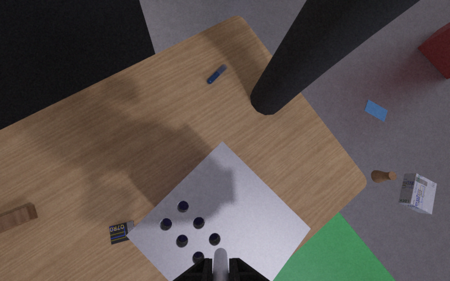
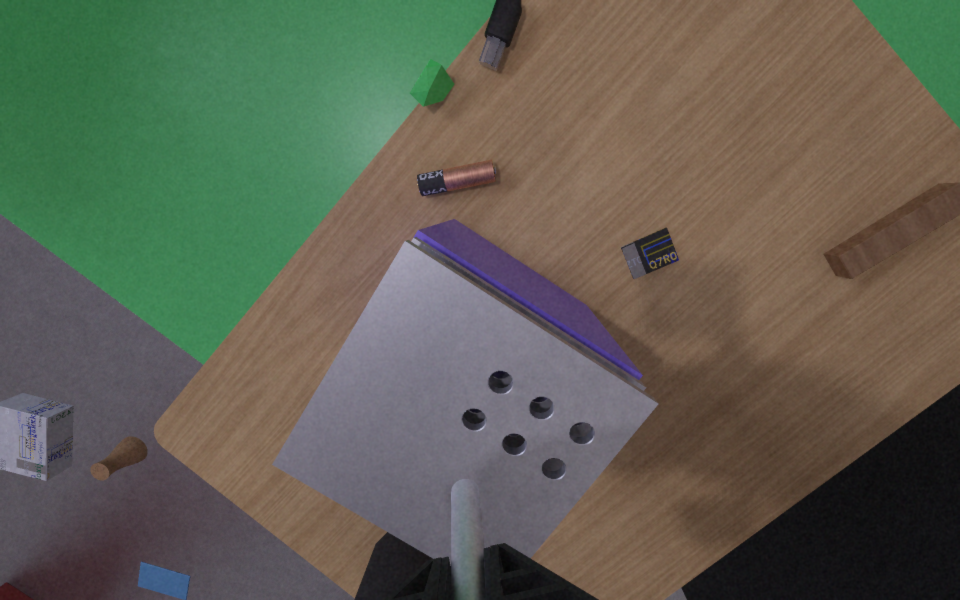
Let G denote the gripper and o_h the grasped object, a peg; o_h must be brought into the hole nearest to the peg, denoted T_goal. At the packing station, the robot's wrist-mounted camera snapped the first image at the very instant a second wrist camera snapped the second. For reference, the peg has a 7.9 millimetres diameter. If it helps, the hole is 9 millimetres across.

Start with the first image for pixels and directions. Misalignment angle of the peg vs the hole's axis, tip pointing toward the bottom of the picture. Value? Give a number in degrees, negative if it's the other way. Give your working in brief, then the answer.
Tip at [220, 254]
30 mm back along its center line: [220, 277]
If it were straight, that would be at [228, 276]
The difference has a component of 0.8 px toward the bottom of the picture
At about 2.42 px/mm, that's 0.8 / 2.42 = 0.3 mm
Its rear end leans asin(0.3 / 30) = 1° that way, so its tip points toward the top of the picture
Answer: -1
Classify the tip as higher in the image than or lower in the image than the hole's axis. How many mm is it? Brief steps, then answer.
Tip at [220, 254], hole at [214, 239]
Gap along the axis ≈ 38.9 mm
Pushed straight in, it lands at [214, 238]
Its miss has a component of 1.2 px toward the top of the picture
Scale that way ≈ 1.36 px/mm
Offset = 1.2 / 1.36 = 0.9 mm
Answer: 0.9 mm higher
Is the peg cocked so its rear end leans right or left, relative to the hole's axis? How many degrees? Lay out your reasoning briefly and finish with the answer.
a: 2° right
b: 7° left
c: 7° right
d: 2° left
Tip at [220, 254]
30 mm back along its center line: [220, 277]
If it were straight, that would be at [228, 276]
The difference has a component of 8.0 px left
At about 2.14 px/mm, that's 8.0 / 2.14 = 3.7 mm
Its rear end leans asin(3.7 / 30) = 7° that way, so its tip points right
Answer: b
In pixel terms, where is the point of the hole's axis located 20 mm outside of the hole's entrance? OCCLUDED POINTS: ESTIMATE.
[217, 246]
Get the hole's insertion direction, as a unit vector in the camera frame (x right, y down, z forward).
[-0.15, 0.22, 0.97]
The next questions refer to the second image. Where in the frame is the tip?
[465, 490]
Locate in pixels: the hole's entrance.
[473, 420]
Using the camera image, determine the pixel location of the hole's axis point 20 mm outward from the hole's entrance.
[469, 450]
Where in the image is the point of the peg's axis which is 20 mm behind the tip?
[467, 541]
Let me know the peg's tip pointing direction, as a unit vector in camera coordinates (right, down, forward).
[-0.06, -0.19, 0.98]
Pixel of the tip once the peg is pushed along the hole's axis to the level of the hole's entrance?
[474, 422]
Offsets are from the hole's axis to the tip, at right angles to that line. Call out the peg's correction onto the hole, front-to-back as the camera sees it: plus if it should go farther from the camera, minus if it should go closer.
-0.8 mm
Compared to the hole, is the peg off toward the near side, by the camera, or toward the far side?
Toward the far side, 0.8 mm.
